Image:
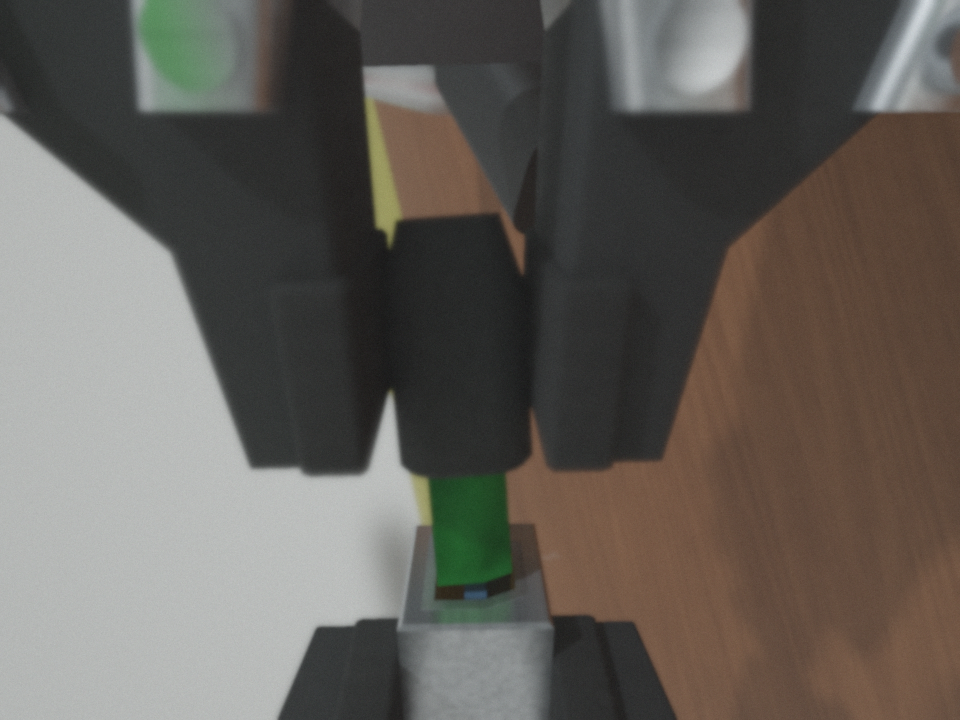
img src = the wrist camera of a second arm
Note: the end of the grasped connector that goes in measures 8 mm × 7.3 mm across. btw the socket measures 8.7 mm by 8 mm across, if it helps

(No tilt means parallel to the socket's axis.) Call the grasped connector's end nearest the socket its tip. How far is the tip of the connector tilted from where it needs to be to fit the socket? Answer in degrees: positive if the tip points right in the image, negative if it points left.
+3°
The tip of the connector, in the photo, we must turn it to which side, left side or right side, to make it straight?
left
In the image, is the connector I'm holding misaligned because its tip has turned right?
Yes
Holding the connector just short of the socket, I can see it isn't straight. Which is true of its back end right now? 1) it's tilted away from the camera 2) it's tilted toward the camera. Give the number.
1
